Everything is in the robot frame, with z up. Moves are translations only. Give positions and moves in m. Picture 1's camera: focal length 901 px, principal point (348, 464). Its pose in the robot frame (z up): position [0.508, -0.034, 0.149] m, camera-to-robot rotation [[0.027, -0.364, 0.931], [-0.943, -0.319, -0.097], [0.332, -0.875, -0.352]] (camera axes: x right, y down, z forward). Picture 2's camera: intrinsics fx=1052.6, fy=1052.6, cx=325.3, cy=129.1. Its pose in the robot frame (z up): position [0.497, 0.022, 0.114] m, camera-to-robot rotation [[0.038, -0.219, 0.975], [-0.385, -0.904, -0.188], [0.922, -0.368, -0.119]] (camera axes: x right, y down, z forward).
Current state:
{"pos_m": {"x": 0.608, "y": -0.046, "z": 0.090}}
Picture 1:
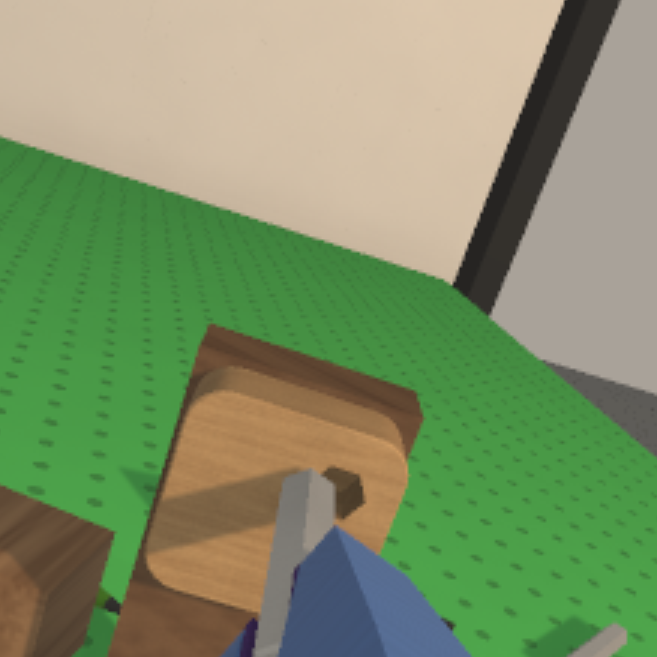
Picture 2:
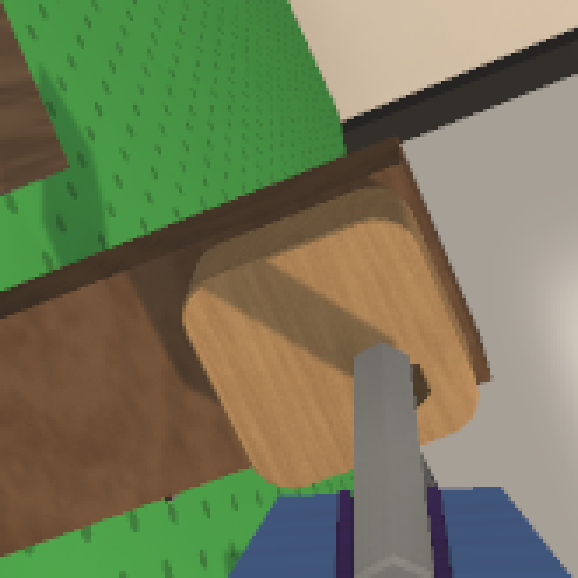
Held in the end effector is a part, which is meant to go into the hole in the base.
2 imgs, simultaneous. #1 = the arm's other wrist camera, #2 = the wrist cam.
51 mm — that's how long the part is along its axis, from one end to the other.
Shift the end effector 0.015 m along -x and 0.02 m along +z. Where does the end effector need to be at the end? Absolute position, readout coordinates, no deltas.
{"x": 0.593, "y": -0.046, "z": 0.110}
